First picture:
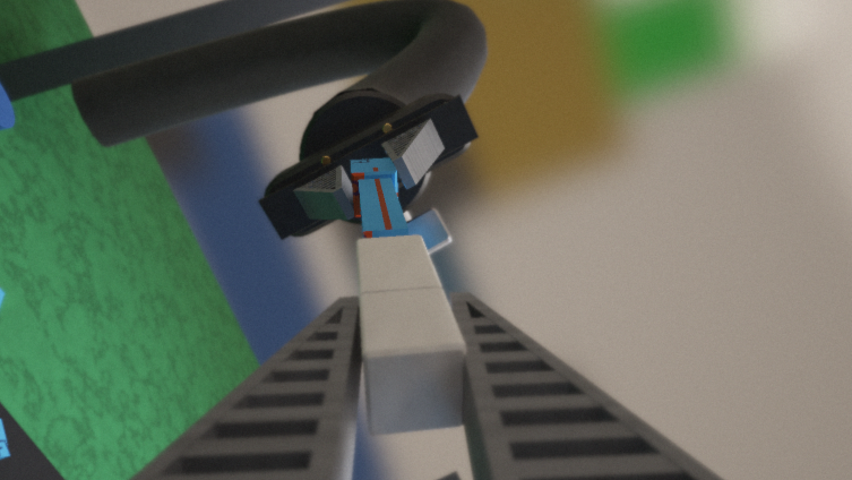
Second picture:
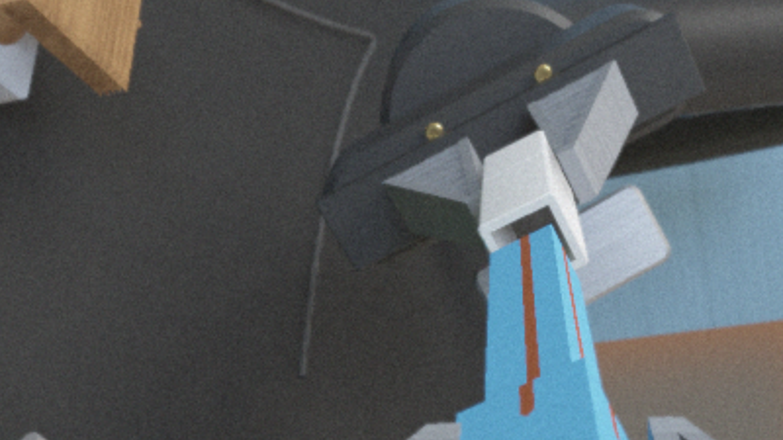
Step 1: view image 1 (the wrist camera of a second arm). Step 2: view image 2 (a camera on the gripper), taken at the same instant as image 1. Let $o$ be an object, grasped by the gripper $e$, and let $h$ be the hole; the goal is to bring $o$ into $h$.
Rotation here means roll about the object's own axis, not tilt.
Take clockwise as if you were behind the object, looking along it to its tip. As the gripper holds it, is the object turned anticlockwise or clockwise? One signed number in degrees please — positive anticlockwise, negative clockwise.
24.2

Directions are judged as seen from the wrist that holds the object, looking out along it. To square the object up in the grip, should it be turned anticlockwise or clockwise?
clockwise

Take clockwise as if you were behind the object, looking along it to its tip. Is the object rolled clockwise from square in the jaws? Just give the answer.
no

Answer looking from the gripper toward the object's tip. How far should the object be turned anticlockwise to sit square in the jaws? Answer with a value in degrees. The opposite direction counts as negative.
-24.2

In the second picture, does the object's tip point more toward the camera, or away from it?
away

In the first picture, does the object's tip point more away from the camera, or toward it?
toward
